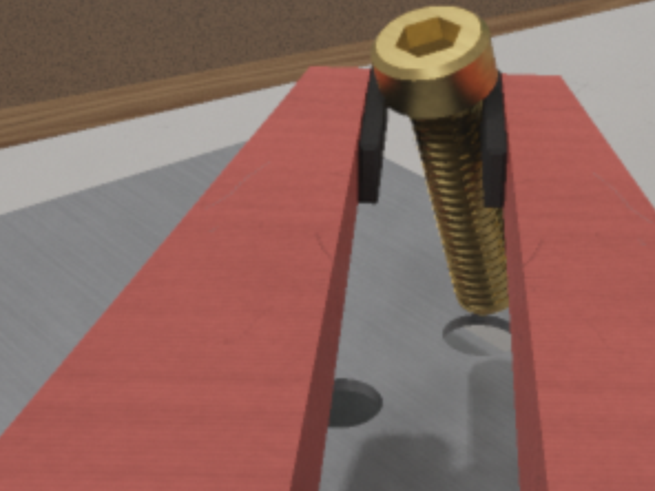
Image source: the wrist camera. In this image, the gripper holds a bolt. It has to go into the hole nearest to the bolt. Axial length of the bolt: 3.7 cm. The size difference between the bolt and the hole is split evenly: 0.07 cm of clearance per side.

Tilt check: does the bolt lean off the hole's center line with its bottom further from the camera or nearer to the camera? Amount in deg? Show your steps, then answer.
If it were straight, the bolt would be seen about 60° from end-on
It's seen about 45° from end-on
Its top leans 60 - 45 = 15° nearer to the camera, so its bottom points further from the camera
=> Further, 15 degrees
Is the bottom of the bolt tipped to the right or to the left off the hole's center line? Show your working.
Bottom at [488, 291]
30 mm back along its center line: [441, 90]
If it were straight, that would be at [502, 50]
The difference has a component of 57.6 px to the left
At about 9.35 px/mm, that's 57.6 / 9.35 = 6.2 mm
Its top leans asin(6.2 / 30) = 12° that way, so its bottom points to the right
=> Right
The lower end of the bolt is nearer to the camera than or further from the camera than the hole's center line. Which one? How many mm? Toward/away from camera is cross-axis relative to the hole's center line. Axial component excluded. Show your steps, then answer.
Bottom at [488, 291], hole at [481, 334]
Gap along the axis ≈ 8.7 mm
Pushed straight in, it lands at [485, 356]
Its miss has a component of 21.3 px nearer to the camera
Scale that way ≈ 4.51 px/mm
Offset = 21.3 / 4.51 = 4.7 mm
=> Nearer, 4.7 mm
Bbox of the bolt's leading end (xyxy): [456, 268, 521, 316]
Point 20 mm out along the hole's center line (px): [489, 186]
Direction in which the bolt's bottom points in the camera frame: [0.16, 0.81, 0.57]
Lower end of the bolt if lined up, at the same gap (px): [484, 271]
